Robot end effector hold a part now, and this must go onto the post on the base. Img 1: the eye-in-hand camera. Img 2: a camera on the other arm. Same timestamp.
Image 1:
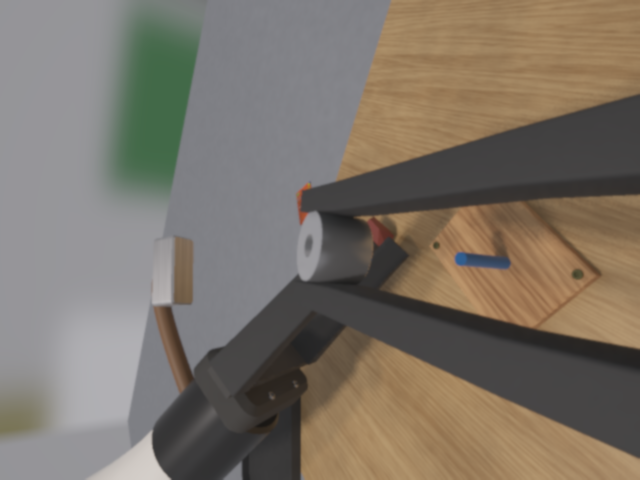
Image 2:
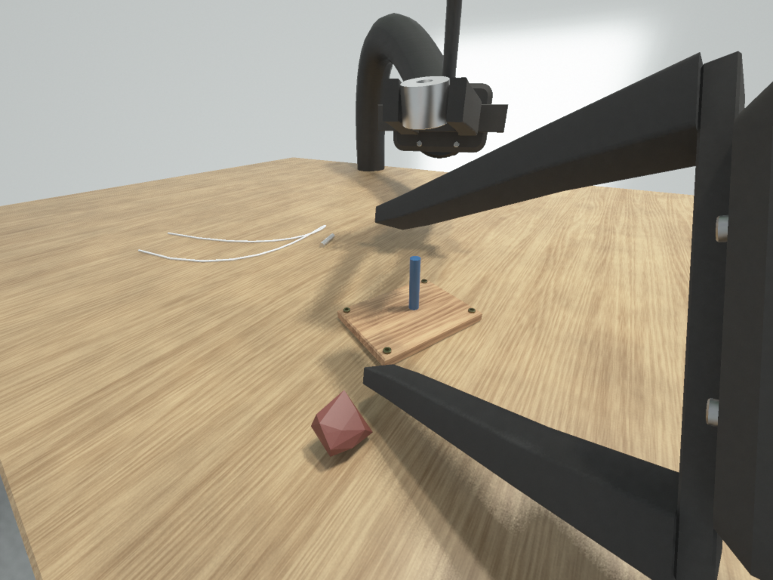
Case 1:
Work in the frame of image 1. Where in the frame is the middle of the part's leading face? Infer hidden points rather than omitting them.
(356, 251)
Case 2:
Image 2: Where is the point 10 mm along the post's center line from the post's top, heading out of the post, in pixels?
(415, 244)
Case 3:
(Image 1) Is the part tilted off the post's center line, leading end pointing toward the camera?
yes
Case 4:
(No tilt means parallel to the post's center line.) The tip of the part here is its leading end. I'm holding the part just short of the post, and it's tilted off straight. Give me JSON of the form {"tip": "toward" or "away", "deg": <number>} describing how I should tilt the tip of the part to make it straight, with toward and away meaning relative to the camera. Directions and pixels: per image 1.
{"tip": "away", "deg": 12}
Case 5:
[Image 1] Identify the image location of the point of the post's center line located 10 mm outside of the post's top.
(448, 257)
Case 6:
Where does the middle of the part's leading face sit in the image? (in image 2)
(425, 122)
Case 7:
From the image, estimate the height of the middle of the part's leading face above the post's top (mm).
82 mm
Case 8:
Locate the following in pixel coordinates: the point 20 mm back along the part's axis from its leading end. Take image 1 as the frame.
(310, 245)
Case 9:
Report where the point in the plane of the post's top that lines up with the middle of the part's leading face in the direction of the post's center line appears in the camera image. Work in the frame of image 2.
(420, 250)
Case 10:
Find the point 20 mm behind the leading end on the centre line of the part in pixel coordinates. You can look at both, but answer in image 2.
(424, 82)
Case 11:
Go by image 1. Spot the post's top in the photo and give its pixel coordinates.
(460, 258)
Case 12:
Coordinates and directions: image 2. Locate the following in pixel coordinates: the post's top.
(415, 258)
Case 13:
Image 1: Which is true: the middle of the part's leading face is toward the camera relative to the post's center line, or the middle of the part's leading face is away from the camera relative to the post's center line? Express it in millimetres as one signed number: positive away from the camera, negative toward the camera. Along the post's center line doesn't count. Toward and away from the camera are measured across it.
-14
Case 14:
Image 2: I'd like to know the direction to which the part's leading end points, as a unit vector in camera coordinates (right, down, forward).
[0.11, 0.73, 0.67]
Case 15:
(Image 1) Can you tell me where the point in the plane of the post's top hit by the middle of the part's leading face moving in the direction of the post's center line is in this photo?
(482, 263)
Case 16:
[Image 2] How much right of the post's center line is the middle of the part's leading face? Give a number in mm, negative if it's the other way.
+3
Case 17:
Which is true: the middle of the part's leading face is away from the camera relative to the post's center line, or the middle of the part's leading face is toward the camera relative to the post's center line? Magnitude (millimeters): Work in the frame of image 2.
away, 13 mm
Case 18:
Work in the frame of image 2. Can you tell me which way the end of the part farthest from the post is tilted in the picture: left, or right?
Left
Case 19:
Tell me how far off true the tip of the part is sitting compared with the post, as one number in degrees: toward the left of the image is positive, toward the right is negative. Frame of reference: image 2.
-4°
